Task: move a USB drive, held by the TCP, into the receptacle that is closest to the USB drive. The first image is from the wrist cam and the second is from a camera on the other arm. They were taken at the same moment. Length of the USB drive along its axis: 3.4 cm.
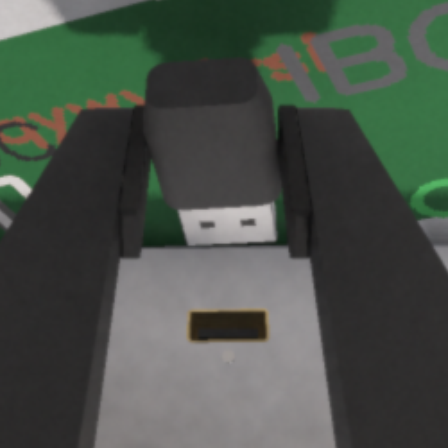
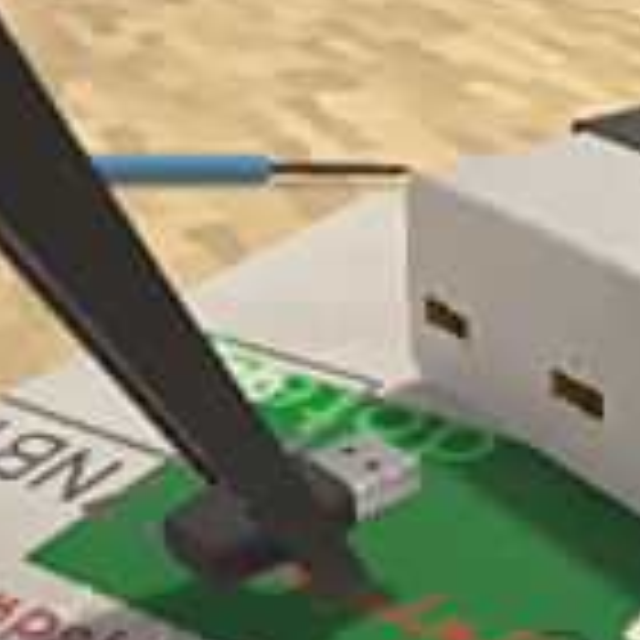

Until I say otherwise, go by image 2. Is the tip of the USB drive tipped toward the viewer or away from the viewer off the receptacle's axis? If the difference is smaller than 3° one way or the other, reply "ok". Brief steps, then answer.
If it were straight, the USB drive would be seen about 62° from end-on
It's seen about 58° from end-on
Its tail end leans 62 - 58 = 4° toward the viewer, so its tip points away from the viewer
Final answer: away

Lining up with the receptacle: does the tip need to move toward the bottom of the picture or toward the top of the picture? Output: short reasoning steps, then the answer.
Tip at [393, 458], receptacle at [576, 394]
Gap along the axis ≈ 32.4 mm
Pushed straight in, it lands at [572, 390]
Its miss has a component of 4.6 px toward the top of the picture
Scale that way ≈ 6.7 px/mm
Offset = 4.6 / 6.7 = 0.7 mm
Final answer: down
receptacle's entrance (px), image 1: [228, 325]
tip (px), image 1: [231, 228]
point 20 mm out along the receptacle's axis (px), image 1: [226, 268]
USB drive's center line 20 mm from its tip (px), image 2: [276, 511]
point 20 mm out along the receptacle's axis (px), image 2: [469, 434]
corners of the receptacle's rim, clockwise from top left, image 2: [550, 364], [604, 395], [603, 424], [550, 392]
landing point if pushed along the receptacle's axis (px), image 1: [233, 326]
